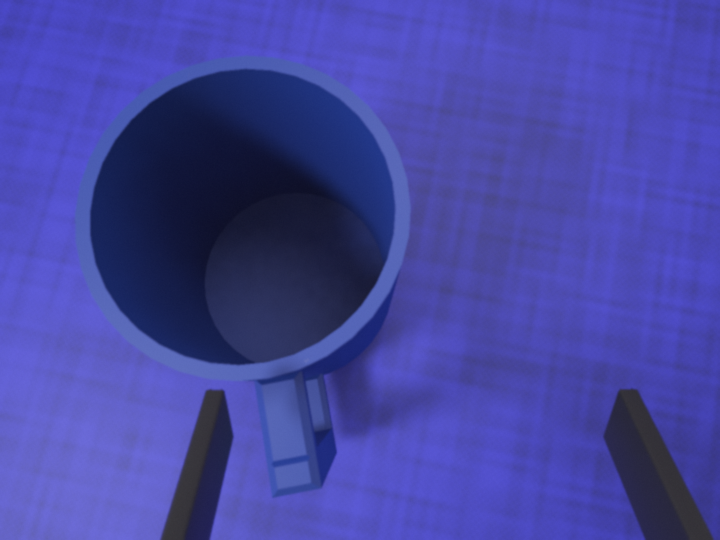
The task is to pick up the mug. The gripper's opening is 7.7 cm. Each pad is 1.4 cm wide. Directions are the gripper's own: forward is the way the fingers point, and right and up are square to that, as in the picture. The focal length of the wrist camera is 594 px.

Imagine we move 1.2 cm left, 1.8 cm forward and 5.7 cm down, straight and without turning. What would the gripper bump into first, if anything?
Nothing

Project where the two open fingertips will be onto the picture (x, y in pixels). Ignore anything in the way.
(228, 500) and (500, 500)
